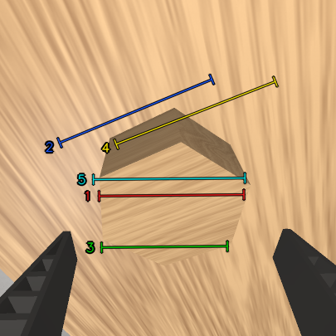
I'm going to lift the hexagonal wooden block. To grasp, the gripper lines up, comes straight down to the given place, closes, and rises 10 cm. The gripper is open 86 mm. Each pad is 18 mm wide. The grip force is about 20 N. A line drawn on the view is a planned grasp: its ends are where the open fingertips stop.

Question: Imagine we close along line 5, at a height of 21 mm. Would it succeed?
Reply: Yes
